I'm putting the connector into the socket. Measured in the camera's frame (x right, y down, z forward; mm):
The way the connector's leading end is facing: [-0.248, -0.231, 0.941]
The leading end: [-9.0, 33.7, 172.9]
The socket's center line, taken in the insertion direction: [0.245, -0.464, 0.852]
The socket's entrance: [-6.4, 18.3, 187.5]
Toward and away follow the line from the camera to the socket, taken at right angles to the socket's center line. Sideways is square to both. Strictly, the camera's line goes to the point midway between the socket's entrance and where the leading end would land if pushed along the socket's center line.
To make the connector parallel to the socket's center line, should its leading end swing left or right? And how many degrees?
right, 20°

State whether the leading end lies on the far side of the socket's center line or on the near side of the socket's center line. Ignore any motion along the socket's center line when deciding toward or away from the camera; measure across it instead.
far side

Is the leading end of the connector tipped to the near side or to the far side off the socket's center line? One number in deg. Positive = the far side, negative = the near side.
25

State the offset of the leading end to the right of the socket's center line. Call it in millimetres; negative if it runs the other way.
4.6
